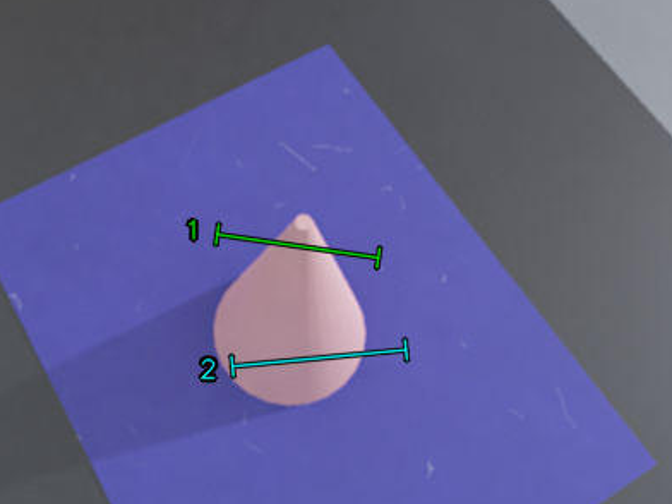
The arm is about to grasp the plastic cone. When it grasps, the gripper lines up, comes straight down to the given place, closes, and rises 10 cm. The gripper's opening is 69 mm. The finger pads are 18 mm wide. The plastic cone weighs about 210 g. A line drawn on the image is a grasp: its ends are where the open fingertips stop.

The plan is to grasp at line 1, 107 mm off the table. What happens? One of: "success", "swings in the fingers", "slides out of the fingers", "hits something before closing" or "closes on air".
success
